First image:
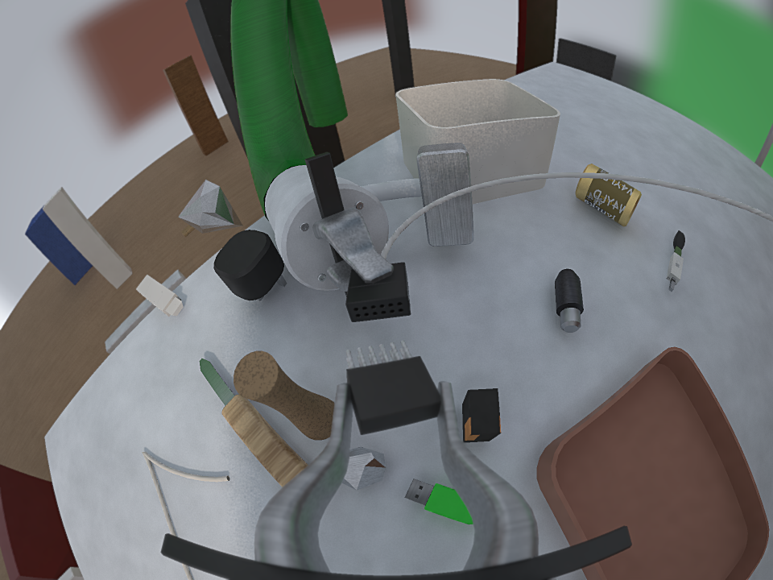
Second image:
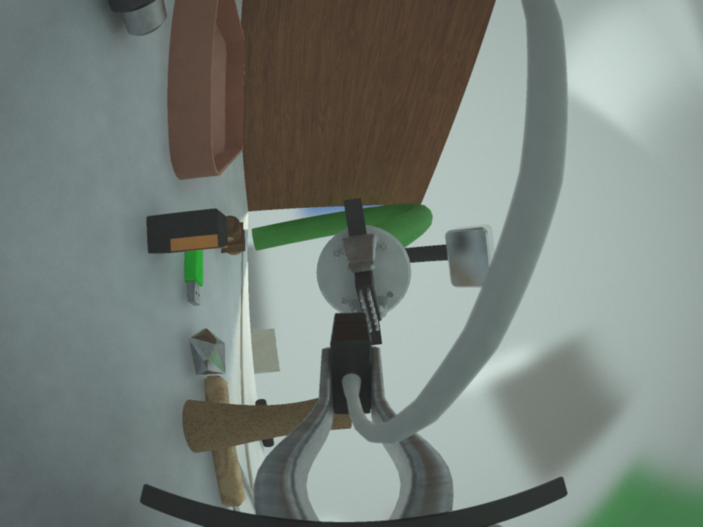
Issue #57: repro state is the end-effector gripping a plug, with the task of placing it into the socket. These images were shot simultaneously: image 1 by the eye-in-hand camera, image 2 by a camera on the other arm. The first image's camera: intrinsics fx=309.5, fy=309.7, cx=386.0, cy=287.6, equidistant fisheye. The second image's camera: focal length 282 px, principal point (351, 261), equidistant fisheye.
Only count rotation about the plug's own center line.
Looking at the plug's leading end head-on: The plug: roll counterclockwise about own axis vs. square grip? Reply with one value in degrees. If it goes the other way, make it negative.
5
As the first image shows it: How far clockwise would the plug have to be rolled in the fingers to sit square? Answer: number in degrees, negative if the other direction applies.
-5
